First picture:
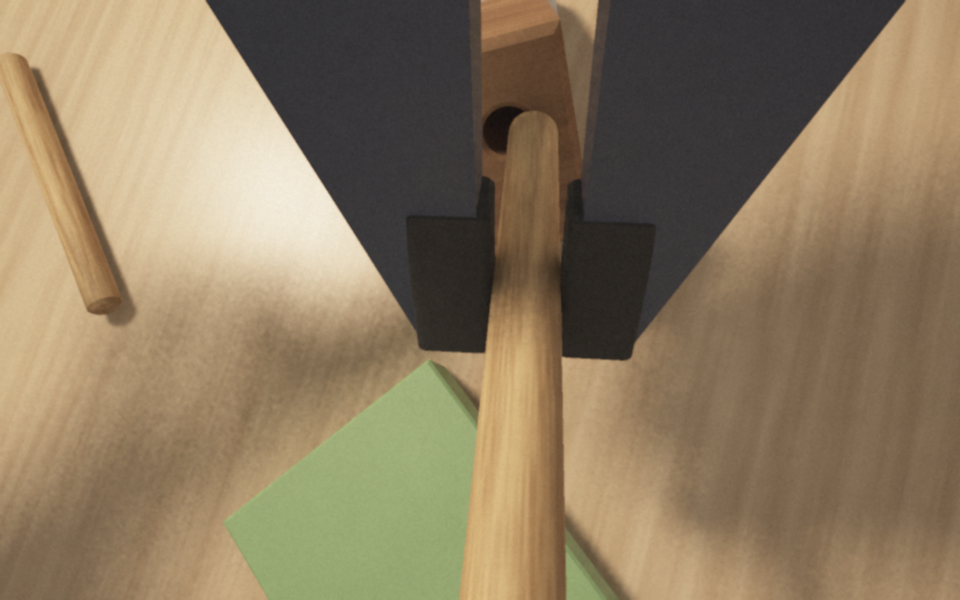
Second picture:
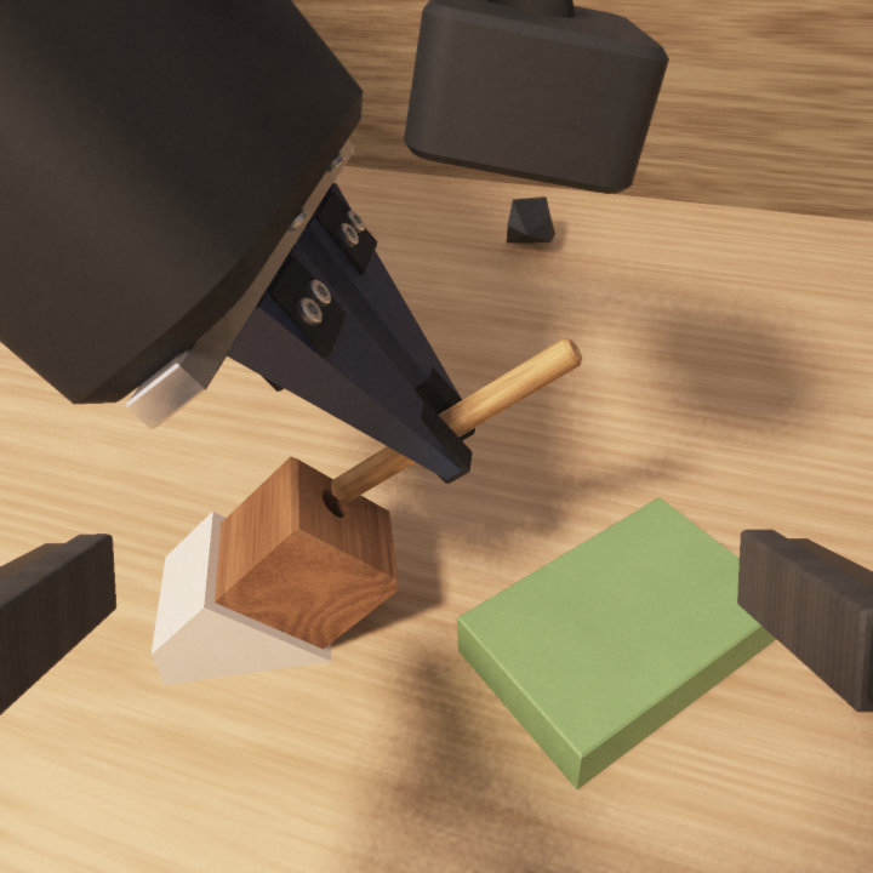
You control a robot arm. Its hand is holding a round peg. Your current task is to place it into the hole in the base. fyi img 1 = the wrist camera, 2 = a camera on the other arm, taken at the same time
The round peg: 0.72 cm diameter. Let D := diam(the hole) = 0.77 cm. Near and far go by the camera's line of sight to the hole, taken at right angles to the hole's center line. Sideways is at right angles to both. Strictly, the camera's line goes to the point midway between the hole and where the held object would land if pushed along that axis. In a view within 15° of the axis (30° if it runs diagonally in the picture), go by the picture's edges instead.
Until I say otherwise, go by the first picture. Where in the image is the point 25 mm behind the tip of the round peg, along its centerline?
(529, 227)
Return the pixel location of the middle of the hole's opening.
(508, 132)
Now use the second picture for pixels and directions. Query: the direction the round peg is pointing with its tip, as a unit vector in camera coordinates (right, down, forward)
[-0.77, 0.46, 0.44]
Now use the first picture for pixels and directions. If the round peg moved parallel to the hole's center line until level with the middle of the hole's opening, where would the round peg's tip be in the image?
(532, 129)
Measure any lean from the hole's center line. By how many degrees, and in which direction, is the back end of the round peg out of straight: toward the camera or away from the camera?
5°, away from the camera
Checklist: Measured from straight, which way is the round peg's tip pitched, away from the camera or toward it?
The tip is pitched 5° toward the camera.
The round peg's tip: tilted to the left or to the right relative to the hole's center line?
Right
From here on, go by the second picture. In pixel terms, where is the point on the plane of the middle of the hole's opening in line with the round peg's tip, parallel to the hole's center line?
(336, 494)
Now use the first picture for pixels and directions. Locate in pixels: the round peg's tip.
(533, 130)
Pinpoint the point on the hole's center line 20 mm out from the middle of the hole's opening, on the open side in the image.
(518, 187)
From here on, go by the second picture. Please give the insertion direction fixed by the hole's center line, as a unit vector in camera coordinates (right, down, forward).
[-0.69, 0.61, 0.39]
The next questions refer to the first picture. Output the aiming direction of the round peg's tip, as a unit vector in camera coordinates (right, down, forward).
[0.08, -0.66, 0.75]
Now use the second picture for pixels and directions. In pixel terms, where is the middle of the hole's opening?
(335, 503)
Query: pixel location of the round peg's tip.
(338, 492)
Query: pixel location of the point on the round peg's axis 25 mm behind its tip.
(410, 448)
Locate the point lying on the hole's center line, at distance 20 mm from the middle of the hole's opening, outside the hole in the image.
(387, 457)
